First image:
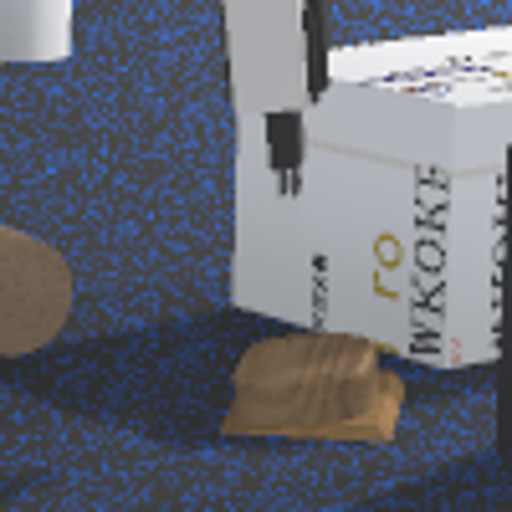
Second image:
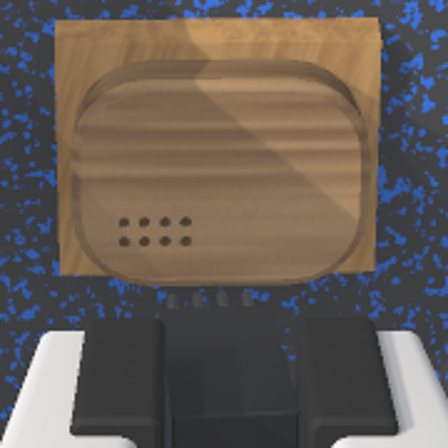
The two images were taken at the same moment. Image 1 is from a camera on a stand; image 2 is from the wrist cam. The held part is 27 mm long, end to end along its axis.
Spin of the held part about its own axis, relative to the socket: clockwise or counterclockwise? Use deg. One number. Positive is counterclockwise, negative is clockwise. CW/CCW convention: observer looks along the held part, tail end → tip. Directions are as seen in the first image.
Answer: 0
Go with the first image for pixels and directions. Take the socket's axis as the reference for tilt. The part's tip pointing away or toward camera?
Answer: away
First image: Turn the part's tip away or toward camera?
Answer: toward
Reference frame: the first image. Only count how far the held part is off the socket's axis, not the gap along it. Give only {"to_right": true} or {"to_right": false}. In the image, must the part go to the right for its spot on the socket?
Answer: {"to_right": false}
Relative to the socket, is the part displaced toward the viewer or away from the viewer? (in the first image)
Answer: Toward the viewer
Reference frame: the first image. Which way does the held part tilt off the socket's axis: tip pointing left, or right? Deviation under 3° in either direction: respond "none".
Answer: none
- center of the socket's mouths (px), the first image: [280, 346]
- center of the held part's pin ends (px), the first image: [291, 192]
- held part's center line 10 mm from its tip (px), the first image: [286, 143]
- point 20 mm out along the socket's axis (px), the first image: [272, 251]
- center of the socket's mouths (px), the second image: [155, 232]
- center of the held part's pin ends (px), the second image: [209, 307]
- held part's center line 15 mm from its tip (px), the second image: [222, 377]
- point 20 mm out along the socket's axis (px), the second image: [155, 303]
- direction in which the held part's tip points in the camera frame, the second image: [-0.08, -0.27, 0.96]
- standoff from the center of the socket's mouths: 33.2 mm
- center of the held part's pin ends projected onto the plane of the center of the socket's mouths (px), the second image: [200, 189]
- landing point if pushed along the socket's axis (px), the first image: [305, 352]
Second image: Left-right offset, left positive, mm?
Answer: -5.7 mm
